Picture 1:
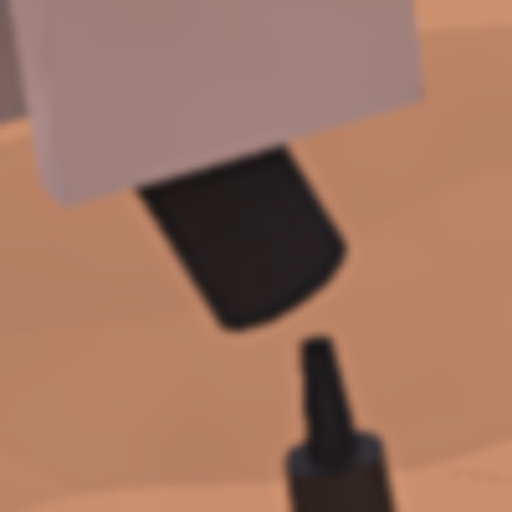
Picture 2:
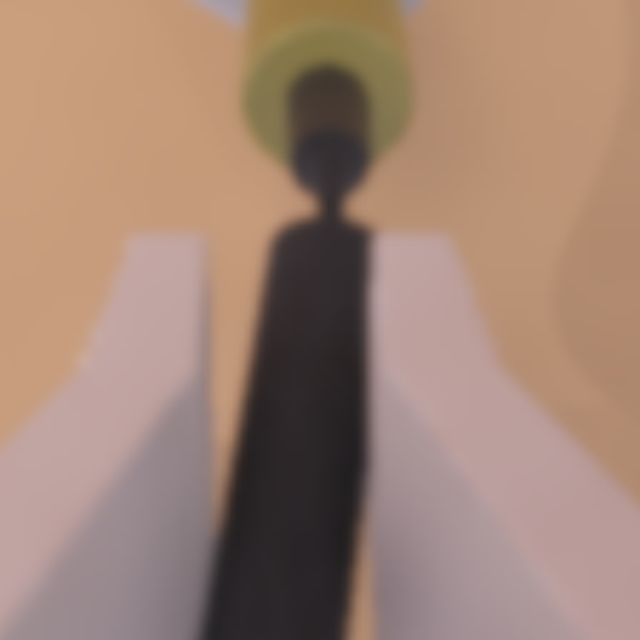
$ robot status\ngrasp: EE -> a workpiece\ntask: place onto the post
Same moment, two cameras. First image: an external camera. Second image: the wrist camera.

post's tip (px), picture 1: (315, 342)
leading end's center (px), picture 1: (285, 287)
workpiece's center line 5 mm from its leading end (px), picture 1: (244, 222)
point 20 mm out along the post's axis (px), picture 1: (267, 41)
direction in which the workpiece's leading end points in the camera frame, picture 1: [0.48, 0.85, 0.20]
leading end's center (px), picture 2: (331, 254)
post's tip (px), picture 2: (331, 210)
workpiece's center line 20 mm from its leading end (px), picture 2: (297, 484)
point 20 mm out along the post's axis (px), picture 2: (336, 357)
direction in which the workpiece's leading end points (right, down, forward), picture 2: [0.13, -0.74, 0.66]
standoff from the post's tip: 4 mm
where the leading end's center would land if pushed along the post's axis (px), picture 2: (330, 227)
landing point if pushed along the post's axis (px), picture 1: (294, 348)
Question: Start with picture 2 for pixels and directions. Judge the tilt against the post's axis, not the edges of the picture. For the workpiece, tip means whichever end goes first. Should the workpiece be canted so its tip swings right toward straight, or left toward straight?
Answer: Left
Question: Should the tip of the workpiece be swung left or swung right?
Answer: It should be swung left.
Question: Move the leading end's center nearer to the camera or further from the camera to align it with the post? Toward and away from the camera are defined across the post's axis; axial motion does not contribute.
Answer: nearer
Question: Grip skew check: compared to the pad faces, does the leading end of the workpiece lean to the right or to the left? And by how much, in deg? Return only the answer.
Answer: 7° right
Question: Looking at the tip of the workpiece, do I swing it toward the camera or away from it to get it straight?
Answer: Away
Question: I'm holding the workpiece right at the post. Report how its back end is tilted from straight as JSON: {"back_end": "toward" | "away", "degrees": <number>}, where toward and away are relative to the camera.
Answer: {"back_end": "away", "degrees": 20}
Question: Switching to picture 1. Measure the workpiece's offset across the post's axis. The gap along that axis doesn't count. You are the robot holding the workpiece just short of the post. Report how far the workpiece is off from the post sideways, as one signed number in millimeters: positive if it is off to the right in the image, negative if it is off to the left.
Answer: -1 mm
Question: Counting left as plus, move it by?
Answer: -1 mm
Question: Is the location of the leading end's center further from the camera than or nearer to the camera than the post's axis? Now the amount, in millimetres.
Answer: 0 mm
